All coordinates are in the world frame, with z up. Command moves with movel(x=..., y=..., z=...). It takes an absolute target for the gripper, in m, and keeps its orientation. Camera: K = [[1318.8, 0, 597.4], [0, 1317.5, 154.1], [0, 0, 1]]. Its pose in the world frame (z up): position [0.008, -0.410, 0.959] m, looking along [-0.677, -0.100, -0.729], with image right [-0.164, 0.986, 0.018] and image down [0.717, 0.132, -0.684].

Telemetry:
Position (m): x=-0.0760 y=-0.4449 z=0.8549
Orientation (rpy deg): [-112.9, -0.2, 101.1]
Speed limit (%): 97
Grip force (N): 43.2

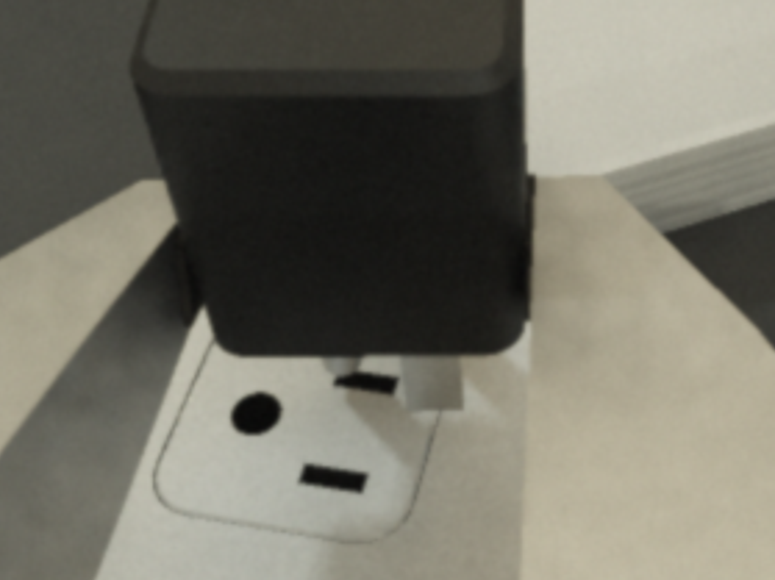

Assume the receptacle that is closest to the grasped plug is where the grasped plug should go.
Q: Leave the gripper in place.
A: movel(x=-0.0760, y=-0.4449, z=0.8549)
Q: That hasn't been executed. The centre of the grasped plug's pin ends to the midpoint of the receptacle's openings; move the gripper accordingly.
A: movel(x=-0.0680, y=-0.4532, z=0.8521)
